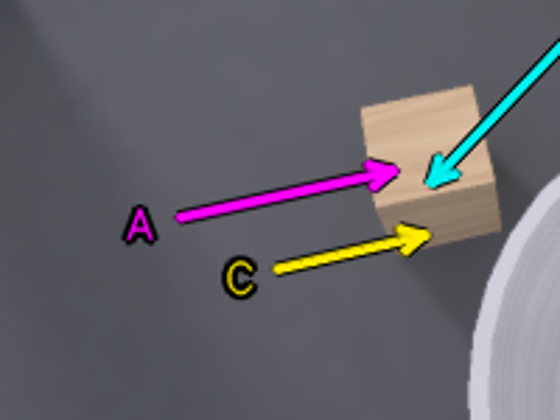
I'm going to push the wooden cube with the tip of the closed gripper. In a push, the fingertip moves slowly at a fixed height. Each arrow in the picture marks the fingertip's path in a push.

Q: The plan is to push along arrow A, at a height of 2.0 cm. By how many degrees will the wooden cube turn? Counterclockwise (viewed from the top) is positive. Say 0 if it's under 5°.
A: 0
